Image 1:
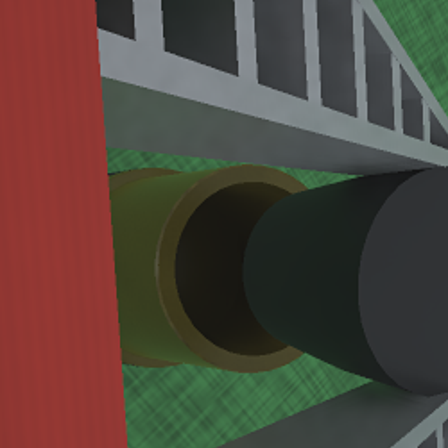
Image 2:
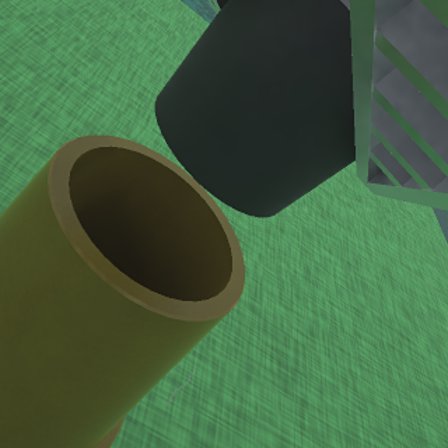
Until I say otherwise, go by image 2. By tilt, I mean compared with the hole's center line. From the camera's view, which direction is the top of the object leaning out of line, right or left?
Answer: Right
